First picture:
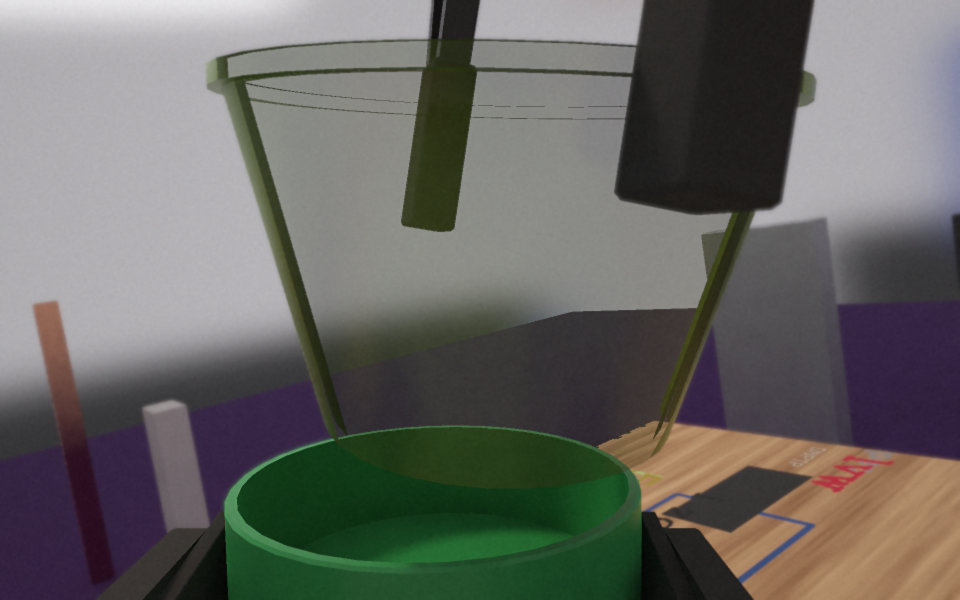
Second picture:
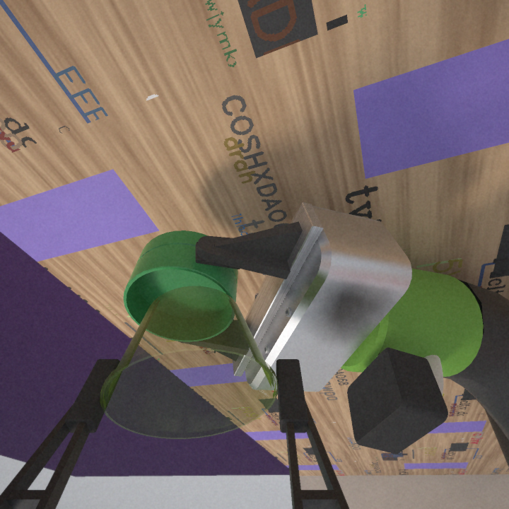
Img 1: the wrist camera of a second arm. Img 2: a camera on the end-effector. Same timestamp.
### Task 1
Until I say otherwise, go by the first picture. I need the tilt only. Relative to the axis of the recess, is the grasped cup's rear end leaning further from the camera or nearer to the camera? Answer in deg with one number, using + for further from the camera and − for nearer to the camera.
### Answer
-8
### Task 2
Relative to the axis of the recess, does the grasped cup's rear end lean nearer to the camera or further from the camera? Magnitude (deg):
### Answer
nearer, 8°
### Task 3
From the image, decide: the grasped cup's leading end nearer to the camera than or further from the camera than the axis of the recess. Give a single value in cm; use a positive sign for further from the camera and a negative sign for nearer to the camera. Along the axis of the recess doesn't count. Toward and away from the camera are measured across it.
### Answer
-0.82
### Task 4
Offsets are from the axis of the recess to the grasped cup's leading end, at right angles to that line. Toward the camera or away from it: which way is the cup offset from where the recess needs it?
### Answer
Toward
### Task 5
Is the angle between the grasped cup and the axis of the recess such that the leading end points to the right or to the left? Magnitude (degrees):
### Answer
left, 2°
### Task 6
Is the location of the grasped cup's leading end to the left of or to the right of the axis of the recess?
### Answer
right
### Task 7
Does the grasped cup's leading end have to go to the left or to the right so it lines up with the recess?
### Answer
left
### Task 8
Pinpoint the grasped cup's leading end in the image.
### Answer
(496, 408)
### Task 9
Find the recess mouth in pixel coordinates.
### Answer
(436, 476)
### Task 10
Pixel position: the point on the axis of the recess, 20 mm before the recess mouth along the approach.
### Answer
(433, 341)
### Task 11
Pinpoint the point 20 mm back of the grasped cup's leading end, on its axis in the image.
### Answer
(500, 260)
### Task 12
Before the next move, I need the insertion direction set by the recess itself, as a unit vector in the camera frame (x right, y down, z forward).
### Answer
[0.02, 1.00, 0.07]
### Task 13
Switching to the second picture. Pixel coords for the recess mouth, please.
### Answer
(179, 308)
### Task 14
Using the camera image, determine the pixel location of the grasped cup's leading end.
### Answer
(194, 319)
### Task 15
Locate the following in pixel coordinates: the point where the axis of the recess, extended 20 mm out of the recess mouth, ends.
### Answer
(172, 339)
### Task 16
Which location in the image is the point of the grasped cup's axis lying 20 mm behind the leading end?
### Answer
(194, 353)
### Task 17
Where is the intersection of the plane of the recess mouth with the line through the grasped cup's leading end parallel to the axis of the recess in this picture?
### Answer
(198, 301)
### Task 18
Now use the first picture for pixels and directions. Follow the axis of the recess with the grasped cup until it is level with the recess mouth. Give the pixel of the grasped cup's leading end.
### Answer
(497, 494)
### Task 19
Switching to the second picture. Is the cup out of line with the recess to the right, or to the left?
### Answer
right
